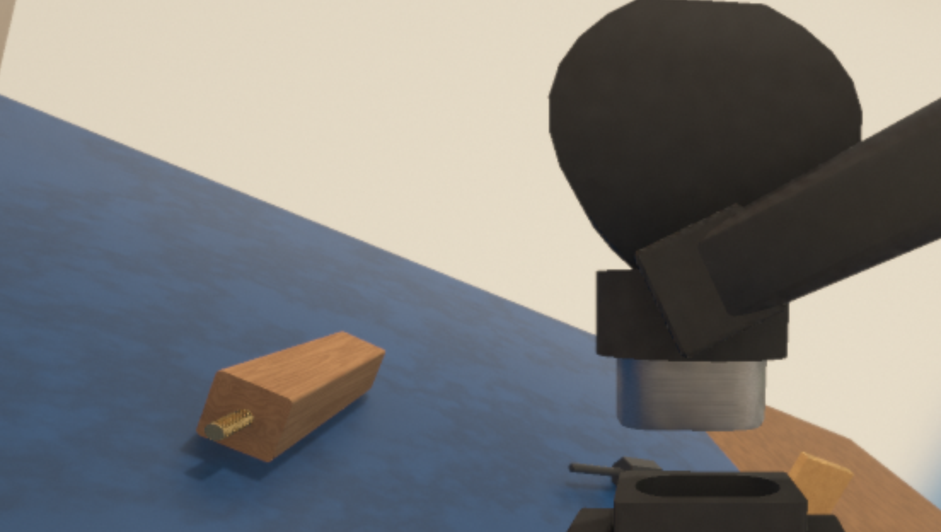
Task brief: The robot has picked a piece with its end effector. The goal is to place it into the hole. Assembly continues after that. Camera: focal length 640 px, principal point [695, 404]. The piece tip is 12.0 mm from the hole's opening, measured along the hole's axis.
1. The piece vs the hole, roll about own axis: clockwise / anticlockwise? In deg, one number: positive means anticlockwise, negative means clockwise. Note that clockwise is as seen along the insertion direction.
2
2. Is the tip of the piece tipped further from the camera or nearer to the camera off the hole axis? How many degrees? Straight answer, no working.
0 deg
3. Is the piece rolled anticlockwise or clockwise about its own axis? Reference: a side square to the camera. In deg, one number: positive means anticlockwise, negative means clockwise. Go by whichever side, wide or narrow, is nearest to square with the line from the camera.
5
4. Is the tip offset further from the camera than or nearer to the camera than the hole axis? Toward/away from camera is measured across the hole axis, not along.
nearer
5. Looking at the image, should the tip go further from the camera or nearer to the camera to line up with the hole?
further
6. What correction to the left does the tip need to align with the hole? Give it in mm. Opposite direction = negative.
-3.2
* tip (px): [690, 423]
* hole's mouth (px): [707, 485]
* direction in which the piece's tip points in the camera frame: [-0.02, 0.99, 0.15]
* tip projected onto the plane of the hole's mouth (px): [689, 490]
